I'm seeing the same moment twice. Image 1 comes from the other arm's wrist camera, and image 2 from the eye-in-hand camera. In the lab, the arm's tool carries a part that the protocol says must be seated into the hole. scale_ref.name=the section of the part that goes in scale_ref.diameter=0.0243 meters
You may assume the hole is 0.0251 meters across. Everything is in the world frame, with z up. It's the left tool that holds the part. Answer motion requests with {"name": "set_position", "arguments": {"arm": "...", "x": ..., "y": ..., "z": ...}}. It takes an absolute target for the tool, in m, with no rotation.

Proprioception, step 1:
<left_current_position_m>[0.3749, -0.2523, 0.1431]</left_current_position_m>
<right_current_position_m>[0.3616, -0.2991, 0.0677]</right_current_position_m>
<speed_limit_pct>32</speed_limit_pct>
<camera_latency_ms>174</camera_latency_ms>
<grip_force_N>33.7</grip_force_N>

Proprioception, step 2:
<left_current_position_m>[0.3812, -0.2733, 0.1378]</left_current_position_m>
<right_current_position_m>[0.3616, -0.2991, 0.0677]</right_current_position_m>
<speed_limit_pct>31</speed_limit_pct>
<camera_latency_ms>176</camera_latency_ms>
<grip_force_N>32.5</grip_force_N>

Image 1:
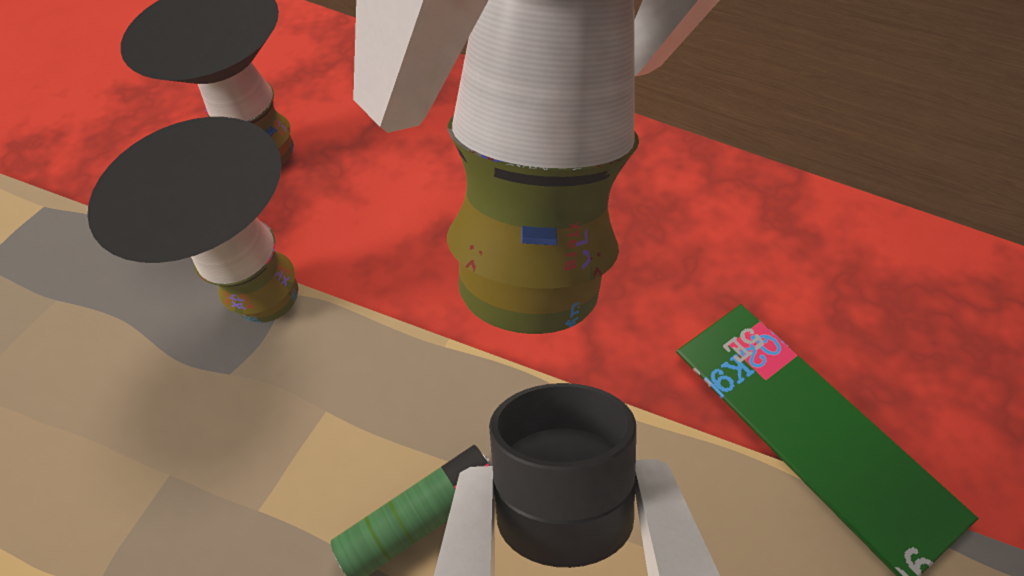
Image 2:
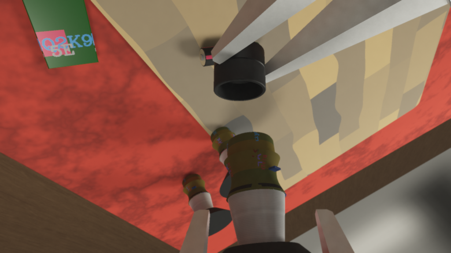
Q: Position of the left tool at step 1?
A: [0.3749, -0.2523, 0.1431]

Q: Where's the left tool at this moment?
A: [0.3812, -0.2733, 0.1378]
